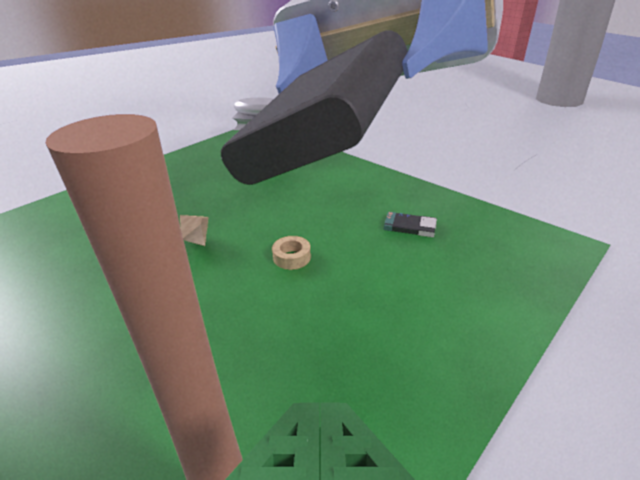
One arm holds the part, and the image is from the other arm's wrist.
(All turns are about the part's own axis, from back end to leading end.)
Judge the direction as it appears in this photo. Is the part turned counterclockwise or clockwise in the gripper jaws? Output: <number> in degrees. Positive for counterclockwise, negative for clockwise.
14
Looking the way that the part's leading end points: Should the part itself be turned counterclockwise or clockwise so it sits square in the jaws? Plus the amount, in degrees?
counterclockwise, 14°
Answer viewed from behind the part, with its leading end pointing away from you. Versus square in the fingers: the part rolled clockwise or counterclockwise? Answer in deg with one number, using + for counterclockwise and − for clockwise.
-14
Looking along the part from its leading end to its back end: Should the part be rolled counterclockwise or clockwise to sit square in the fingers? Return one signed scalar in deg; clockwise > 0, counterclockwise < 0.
14
